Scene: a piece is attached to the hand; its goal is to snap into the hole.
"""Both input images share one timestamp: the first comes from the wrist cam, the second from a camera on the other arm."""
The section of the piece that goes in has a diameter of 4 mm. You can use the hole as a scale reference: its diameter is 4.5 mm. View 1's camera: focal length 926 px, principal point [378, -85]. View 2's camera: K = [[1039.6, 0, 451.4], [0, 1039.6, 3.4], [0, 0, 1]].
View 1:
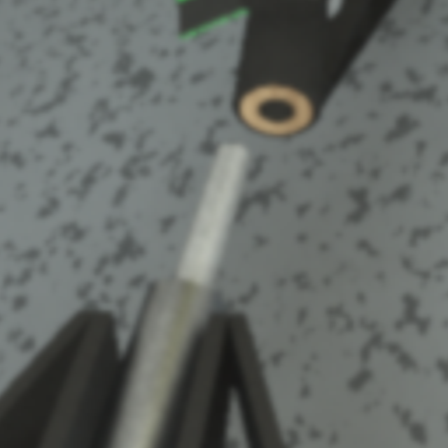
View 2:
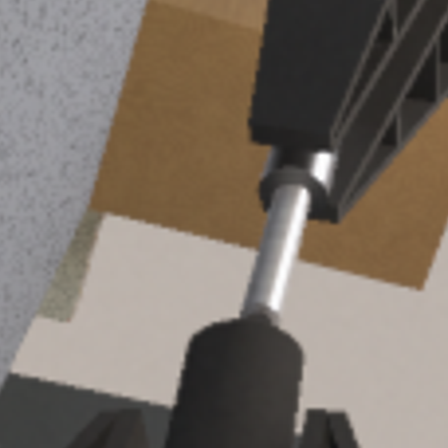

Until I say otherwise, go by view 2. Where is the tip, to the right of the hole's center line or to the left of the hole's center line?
Right
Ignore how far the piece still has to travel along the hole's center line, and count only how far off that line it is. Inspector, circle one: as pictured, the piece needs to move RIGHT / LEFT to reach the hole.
Left
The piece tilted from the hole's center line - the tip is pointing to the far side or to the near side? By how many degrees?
Near side, 6°
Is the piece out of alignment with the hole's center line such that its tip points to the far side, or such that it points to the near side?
Near side
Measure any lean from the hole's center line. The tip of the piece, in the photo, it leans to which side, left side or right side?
left
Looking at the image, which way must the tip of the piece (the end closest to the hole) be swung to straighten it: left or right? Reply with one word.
right
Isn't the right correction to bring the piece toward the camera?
Yes
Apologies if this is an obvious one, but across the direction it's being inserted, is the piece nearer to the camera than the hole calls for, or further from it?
further
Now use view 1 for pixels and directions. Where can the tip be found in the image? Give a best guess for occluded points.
[235, 152]
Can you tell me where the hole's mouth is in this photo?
[276, 110]
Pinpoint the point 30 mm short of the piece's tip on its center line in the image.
[143, 436]
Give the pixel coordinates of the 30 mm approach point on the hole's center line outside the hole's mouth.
[244, 379]
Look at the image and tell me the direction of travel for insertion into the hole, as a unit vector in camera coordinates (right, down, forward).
[0.01, -0.62, 0.78]
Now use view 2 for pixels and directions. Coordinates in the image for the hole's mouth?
[246, 350]
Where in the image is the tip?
[258, 322]
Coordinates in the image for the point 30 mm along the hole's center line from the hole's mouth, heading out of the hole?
[288, 112]
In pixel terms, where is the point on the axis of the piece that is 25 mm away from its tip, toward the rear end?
[304, 153]
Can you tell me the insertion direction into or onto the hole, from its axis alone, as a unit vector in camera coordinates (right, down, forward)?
[0.00, 0.62, -0.79]
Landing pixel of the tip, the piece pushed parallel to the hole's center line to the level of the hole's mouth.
[249, 376]
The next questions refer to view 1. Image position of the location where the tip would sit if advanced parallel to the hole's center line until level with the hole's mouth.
[241, 111]
